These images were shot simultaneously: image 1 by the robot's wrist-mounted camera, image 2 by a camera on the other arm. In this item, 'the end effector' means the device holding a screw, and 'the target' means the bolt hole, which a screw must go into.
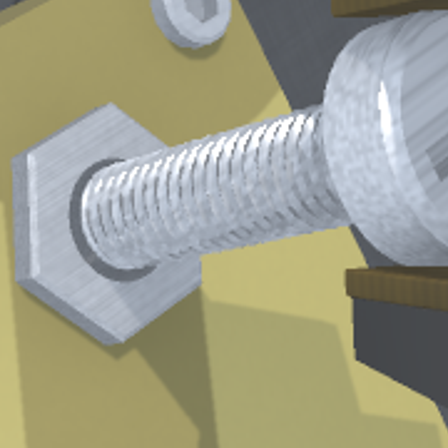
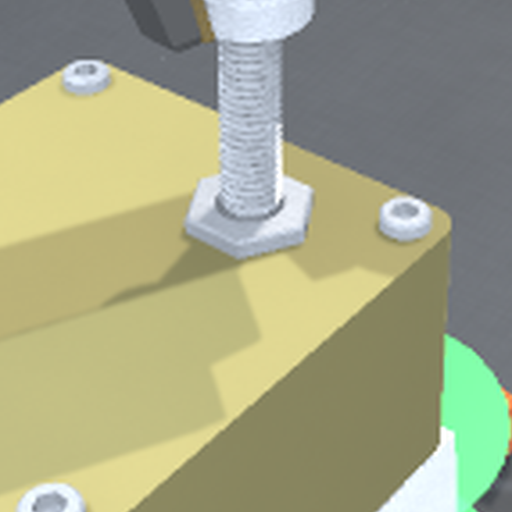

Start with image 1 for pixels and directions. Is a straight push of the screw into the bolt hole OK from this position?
Yes. It's lined up and straight, so push it straight in.

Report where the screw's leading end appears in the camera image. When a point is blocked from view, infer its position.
(120, 217)

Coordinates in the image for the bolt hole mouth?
(120, 219)

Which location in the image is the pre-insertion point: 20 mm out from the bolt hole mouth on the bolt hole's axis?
(303, 174)

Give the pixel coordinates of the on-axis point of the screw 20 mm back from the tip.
(311, 170)

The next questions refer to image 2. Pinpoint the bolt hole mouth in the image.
(250, 201)

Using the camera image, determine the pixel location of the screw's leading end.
(250, 199)

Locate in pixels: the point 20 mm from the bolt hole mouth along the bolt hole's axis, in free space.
(246, 70)

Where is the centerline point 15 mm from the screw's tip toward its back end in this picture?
(250, 103)

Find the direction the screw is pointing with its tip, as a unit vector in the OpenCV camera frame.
[-0.03, 0.86, 0.51]

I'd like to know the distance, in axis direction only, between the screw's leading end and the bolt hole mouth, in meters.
0.000

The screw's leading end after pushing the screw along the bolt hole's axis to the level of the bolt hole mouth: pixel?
(250, 200)

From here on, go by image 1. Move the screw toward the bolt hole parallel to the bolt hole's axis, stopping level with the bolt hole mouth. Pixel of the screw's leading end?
(118, 218)

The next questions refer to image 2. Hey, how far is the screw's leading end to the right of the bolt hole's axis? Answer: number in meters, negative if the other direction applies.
0.000

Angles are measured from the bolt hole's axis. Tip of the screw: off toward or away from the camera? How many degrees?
Away, 1.6°

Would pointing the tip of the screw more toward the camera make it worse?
No
